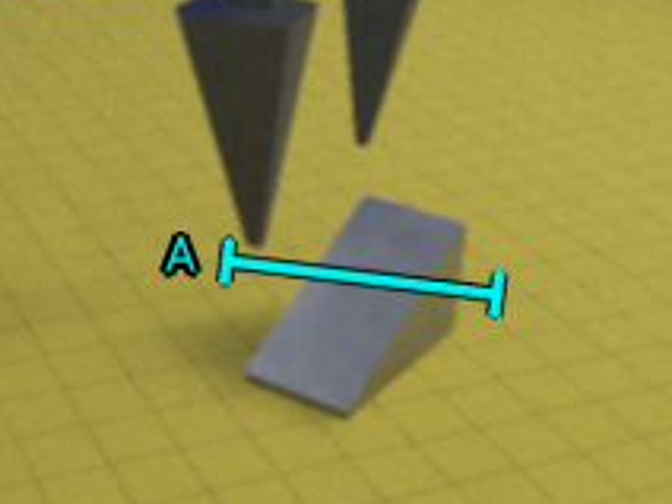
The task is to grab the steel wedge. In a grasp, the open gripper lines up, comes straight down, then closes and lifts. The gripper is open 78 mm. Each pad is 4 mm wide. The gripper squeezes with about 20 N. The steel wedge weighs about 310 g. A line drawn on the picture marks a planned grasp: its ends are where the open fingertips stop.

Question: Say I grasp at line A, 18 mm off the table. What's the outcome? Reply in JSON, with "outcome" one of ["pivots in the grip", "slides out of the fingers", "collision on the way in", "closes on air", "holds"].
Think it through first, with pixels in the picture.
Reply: Open fingertips: (227, 261) and (497, 294)
Way in: clear.
The fingers overlap it by 14 mm from their tips.
Width at the pads: 36 mm
Once gripped, the pads press on it about 20° from head-on.
Weight: about 310 g
Center of mass: (371, 306), 7 mm horizontally from the middle of where it's gripped
The pads can hold that.
Answer: {"outcome": "holds"}
